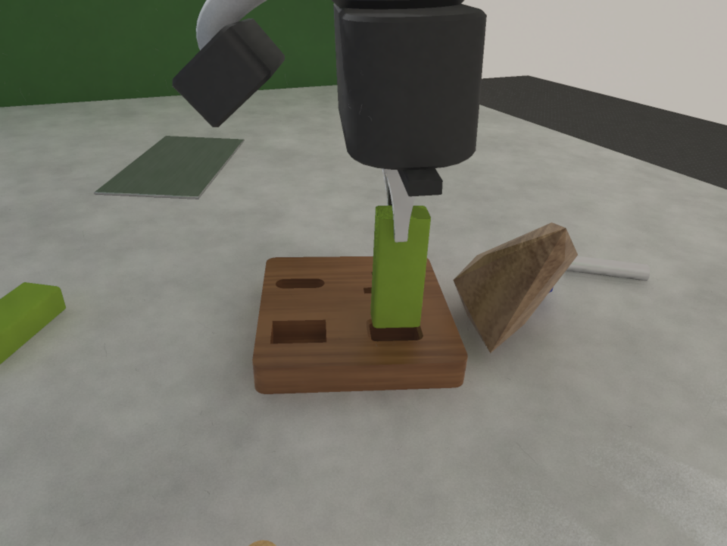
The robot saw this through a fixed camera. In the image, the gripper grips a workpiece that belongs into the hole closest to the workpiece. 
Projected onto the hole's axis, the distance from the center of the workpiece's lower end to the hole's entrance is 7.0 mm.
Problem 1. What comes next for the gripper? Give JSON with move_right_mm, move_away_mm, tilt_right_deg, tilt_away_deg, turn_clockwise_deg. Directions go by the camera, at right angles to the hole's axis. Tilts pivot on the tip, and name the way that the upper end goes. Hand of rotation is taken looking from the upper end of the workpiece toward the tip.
{"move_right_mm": 0.1, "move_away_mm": -0.2, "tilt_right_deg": 0, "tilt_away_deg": 0, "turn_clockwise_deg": 0}
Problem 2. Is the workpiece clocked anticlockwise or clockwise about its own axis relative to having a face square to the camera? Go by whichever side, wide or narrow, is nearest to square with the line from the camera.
anticlockwise
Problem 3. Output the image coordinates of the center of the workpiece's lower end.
[394, 318]
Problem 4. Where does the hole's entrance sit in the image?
[394, 329]
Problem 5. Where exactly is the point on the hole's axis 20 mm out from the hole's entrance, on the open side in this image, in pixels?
[396, 298]
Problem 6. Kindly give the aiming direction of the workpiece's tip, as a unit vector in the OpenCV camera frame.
[-0.03, 0.87, 0.49]
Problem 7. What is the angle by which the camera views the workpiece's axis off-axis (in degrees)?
56°
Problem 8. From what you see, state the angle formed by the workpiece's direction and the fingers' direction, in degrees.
3°
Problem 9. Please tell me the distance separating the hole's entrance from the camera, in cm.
30.1 cm
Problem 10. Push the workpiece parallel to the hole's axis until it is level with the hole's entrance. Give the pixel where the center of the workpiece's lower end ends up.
[394, 328]
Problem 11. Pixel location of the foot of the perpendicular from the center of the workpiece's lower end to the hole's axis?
[395, 318]
